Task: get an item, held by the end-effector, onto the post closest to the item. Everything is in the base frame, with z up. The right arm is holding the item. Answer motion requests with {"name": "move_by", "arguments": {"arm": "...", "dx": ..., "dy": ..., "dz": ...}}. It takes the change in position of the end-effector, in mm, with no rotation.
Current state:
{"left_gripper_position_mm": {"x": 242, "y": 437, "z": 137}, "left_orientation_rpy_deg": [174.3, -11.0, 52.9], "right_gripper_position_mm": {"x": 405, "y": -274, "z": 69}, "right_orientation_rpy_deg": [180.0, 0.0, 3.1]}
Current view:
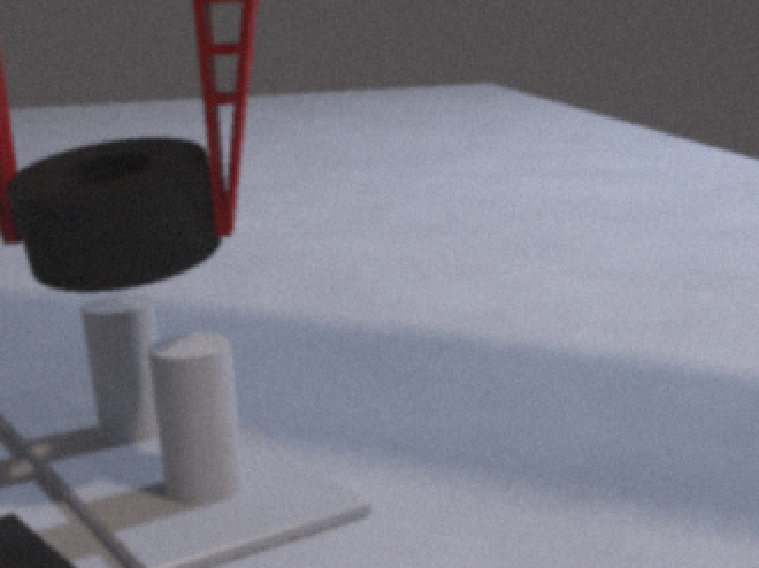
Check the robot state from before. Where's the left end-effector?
{"x": 242, "y": 437, "z": 137}
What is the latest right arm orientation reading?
[180.0, 0.0, 3.1]
